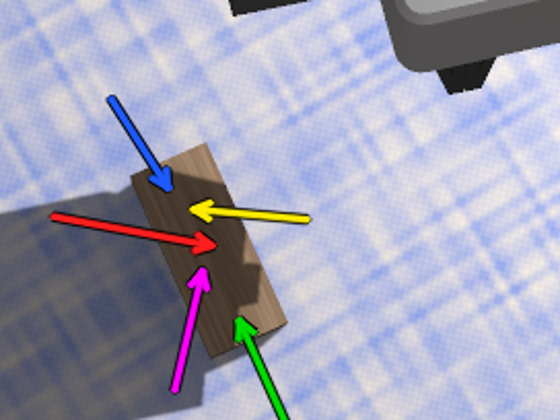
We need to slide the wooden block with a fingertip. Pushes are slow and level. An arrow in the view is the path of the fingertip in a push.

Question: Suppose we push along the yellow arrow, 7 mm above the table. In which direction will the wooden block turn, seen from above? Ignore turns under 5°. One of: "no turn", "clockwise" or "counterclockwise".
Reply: counterclockwise
